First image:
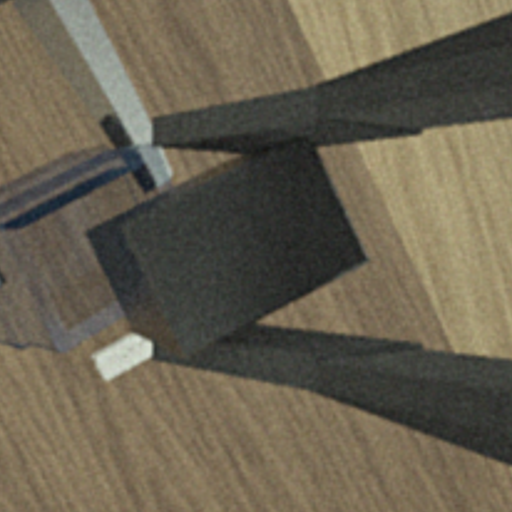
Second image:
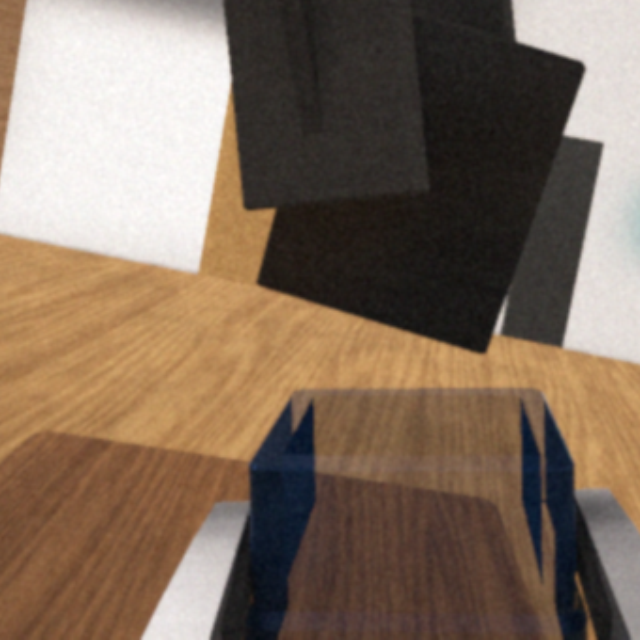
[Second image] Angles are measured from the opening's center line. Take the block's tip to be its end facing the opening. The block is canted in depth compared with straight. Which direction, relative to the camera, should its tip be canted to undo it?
Toward the camera
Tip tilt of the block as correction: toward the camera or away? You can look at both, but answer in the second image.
As correction, the tip should be tilted 11° toward the camera.
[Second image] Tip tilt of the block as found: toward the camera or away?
As found, the tip is tilted 11° away from the camera.
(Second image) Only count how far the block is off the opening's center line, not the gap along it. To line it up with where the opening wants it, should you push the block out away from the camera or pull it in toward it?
Pull in
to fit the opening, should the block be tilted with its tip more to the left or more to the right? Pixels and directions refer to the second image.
right
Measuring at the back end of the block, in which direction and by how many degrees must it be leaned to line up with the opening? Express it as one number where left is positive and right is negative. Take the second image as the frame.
+17°
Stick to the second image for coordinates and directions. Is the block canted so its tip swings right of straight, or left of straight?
Left
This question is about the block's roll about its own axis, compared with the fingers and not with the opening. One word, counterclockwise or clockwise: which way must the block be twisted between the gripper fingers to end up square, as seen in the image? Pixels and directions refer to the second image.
clockwise
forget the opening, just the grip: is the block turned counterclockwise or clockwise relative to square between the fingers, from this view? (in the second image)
counterclockwise
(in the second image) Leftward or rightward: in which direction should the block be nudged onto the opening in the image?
Rightward
